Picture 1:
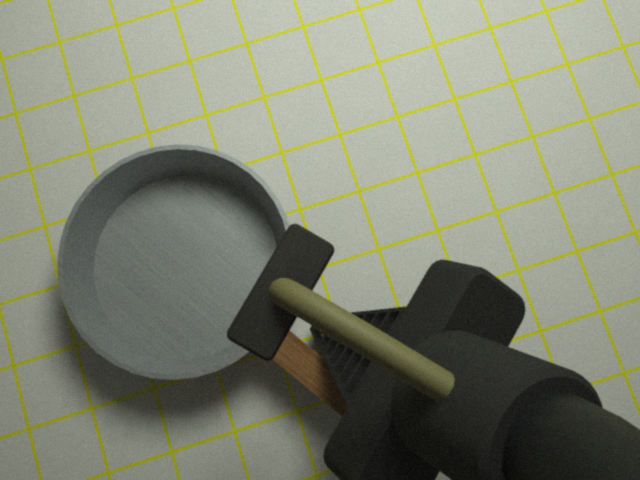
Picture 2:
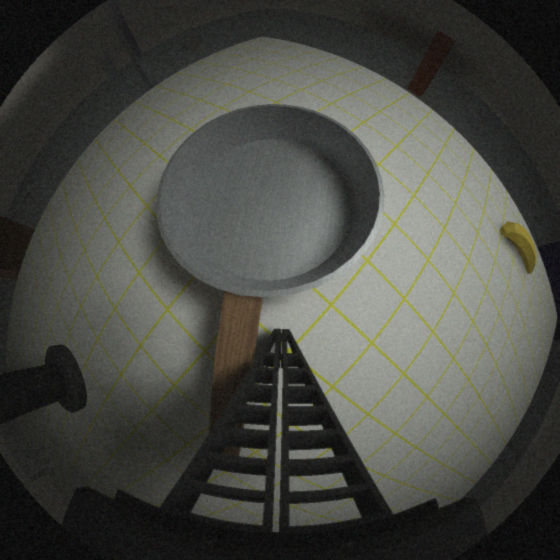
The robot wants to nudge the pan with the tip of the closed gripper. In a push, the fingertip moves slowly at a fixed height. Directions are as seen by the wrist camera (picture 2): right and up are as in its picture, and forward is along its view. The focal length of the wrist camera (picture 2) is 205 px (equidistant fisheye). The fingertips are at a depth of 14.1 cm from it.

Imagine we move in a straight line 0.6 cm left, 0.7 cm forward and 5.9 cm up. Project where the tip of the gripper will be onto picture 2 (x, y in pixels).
(273, 249)

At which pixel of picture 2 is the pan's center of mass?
(266, 201)

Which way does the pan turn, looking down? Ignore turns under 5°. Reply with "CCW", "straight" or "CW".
straight

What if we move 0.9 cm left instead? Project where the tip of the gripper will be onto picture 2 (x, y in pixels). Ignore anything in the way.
(269, 332)

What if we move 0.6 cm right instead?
(290, 332)

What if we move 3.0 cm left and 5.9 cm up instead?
(239, 247)

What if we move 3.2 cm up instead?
(281, 286)
